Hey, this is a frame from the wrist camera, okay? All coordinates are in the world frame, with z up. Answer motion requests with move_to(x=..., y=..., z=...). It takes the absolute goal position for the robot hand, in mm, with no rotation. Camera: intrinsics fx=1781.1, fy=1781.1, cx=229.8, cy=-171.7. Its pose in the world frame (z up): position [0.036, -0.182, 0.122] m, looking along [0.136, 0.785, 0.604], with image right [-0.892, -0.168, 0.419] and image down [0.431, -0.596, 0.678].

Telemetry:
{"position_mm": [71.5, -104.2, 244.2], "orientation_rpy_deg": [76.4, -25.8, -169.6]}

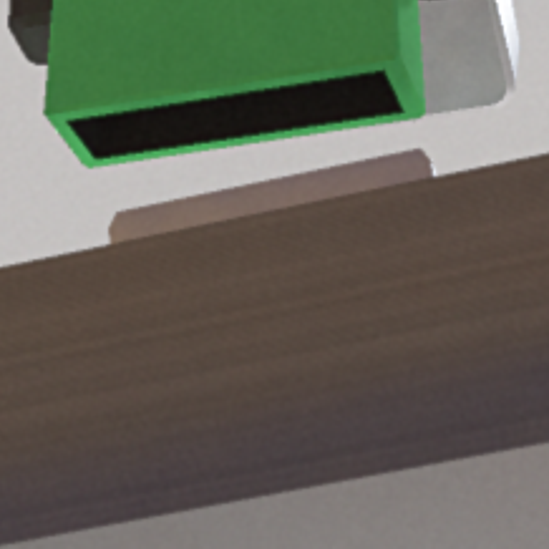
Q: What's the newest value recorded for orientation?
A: [76.4, -25.8, -169.6]

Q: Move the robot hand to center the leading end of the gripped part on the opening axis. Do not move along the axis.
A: move_to(x=75.1, y=-103.3, z=243.6)
